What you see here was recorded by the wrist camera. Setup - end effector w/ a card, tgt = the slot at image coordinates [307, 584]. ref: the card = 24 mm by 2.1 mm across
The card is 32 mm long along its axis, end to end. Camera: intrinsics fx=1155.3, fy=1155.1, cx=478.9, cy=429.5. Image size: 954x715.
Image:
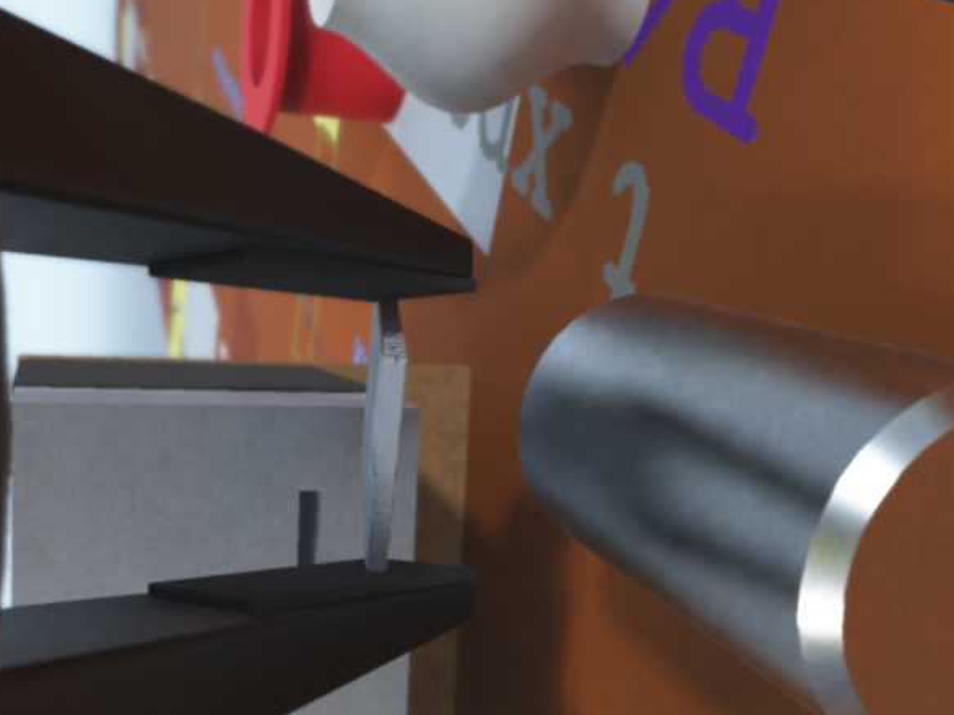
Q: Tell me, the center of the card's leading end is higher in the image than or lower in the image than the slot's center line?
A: Higher

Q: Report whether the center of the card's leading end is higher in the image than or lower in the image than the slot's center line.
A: Higher

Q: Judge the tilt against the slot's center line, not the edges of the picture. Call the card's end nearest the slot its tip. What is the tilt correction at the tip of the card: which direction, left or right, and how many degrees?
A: Left, 14°

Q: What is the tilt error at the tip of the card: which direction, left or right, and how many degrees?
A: Right, 14°

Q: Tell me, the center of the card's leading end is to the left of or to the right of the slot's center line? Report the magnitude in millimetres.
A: Right, 8.4 mm

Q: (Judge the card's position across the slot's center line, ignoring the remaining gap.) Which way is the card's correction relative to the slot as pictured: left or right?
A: Left

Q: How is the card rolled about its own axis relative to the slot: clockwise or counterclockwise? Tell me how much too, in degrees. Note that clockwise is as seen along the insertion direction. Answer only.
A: 0°

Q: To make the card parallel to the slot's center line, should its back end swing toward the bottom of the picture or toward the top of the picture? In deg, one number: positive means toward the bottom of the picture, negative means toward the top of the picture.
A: -15

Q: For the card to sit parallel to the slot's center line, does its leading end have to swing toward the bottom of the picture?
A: Yes
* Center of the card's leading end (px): [376, 367]
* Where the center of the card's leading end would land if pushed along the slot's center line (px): [366, 364]
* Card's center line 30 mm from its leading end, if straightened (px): [456, 389]
